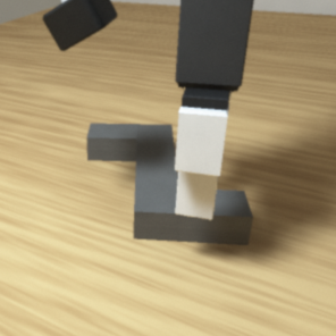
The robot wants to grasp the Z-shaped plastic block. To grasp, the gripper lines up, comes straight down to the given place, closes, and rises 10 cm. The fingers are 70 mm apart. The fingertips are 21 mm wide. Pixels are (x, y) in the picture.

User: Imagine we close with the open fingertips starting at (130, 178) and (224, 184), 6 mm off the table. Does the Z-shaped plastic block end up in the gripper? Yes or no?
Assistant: Yes
